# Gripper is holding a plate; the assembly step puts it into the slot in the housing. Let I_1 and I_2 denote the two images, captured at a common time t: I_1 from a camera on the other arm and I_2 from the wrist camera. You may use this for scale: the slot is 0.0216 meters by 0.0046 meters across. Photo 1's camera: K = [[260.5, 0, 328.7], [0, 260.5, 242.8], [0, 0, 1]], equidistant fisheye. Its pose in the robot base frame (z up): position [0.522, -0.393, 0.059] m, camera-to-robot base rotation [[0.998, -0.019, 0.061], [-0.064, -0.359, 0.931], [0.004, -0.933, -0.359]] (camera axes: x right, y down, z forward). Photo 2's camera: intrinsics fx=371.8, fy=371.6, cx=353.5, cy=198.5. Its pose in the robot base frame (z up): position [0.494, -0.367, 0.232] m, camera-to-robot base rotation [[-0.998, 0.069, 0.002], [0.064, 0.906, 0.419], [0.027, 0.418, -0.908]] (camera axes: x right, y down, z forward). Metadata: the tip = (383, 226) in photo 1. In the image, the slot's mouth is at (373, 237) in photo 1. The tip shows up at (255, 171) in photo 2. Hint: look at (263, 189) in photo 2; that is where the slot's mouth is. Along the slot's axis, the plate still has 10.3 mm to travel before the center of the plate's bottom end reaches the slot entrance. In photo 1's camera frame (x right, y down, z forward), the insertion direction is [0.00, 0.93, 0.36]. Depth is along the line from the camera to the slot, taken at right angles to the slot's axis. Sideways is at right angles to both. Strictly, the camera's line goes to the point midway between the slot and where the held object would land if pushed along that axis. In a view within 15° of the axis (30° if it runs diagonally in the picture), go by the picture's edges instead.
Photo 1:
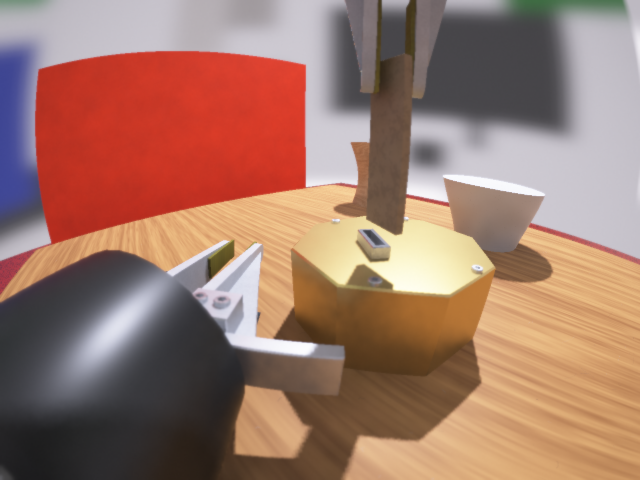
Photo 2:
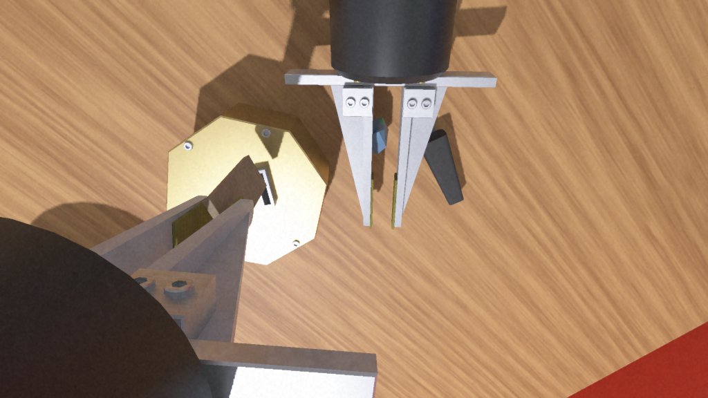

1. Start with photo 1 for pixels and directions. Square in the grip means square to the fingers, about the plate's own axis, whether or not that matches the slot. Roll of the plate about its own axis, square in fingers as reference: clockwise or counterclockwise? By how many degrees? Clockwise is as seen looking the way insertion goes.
30° counterclockwise

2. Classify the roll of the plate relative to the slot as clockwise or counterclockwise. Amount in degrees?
16° counterclockwise

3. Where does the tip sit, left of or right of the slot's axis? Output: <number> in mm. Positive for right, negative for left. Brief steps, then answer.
Tip at (383, 226), slot at (373, 237)
Gap along the axis ≈ 10.3 mm
Pushed straight in, it lands at (381, 249)
Its miss has a component of 9.1 px right
Scale that way ≈ 2.2 px/mm
Offset = 9.1 / 2.2 = 4.1 mm
Answer: 4.1

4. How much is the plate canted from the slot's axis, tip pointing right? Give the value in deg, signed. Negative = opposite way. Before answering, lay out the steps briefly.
Tip at (383, 226)
50 mm back along its center line: (389, 101)
If it were straight, that would be at (388, 102)
The difference has a component of 1.6 px right
At about 2.64 px/mm, that's 1.6 / 2.64 = 0.6 mm
Its rear end leans asin(0.6 / 50) = 1° that way, so its tip points left
Answer: -1

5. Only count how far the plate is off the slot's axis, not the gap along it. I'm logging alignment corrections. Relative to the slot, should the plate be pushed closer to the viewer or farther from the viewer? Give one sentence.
It should be pushed farther from the viewer.

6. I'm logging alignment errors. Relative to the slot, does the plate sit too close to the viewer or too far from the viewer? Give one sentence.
It sits too close to the viewer.

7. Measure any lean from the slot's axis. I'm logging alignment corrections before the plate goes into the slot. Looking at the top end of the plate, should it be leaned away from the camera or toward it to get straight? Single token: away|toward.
away

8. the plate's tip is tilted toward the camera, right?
no
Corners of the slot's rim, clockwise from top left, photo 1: (362, 230), (370, 229), (385, 244), (375, 245)
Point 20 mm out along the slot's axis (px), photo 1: (375, 195)
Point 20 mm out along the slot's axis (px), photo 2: (256, 203)
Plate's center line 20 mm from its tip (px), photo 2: (247, 183)
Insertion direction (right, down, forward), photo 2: [-0.03, -0.42, 0.91]
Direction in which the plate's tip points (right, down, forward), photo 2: [-0.02, -0.38, 0.93]
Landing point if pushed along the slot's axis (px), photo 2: (259, 165)
